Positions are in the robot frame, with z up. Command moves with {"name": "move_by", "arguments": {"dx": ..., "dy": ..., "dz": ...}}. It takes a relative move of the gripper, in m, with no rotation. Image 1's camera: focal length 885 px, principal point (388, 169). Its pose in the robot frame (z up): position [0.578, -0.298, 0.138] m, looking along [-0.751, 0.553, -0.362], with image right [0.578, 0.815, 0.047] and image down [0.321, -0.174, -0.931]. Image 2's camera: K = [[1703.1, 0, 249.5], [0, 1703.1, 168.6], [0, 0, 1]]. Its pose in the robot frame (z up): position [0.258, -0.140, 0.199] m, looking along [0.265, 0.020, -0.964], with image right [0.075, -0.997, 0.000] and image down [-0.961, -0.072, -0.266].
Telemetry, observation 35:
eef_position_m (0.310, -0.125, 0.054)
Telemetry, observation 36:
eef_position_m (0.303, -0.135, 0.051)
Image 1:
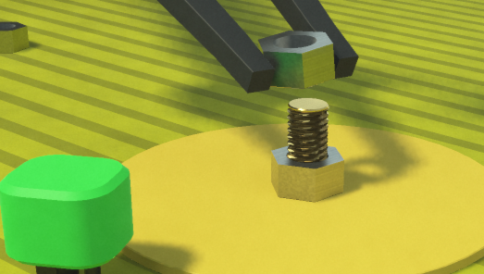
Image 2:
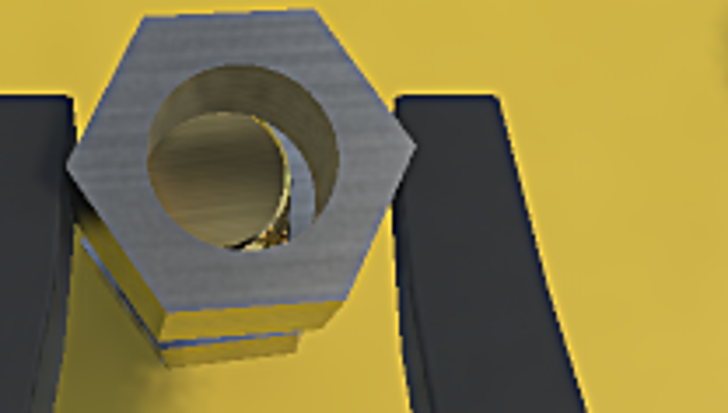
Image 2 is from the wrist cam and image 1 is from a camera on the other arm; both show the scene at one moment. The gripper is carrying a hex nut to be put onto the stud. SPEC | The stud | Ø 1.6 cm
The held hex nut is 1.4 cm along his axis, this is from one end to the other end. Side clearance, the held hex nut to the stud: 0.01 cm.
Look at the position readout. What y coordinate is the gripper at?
-0.135

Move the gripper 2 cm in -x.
{"name": "move_by", "arguments": {"dx": -0.020, "dy": 0.000, "dz": 0.000}}

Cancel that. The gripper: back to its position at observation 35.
{"name": "move_by", "arguments": {"dx": 0.007, "dy": 0.010, "dz": 0.003}}
